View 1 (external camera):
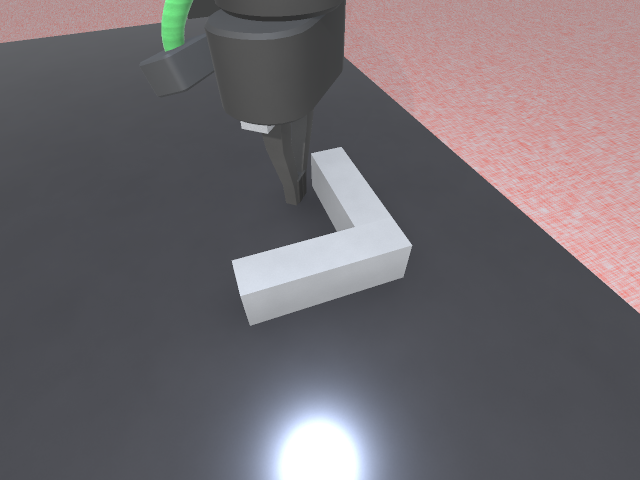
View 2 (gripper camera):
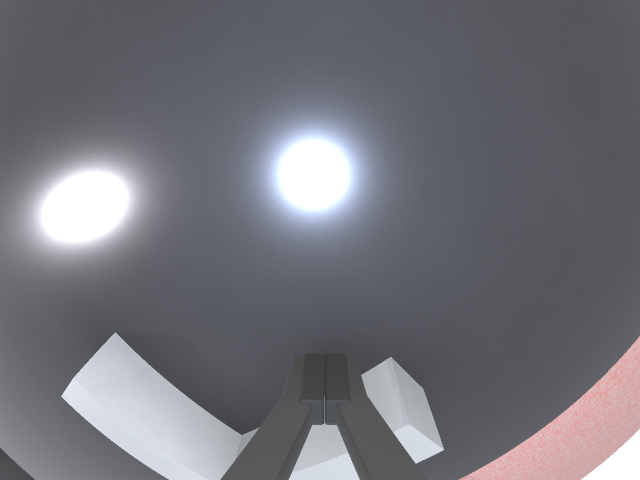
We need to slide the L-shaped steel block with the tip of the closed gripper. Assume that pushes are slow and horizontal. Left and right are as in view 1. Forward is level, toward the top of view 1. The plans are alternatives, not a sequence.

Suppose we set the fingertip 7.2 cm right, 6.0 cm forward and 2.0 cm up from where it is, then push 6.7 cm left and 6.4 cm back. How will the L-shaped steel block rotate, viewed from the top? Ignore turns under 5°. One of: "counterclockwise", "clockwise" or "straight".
counterclockwise

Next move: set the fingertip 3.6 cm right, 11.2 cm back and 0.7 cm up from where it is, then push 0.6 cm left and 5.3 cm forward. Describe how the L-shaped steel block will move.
It slides along with almost no turn.

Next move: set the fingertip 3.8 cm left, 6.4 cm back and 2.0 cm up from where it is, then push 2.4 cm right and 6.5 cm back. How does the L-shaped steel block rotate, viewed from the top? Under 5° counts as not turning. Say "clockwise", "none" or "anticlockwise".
anticlockwise

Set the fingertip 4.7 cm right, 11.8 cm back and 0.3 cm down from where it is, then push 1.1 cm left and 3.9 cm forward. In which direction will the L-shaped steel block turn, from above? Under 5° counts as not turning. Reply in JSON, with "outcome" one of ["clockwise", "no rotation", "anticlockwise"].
{"outcome": "no rotation"}

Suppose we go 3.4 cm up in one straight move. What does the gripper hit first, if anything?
Nothing

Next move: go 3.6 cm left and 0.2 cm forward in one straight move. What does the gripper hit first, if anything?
Nothing

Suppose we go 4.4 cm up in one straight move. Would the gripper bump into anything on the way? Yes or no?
No
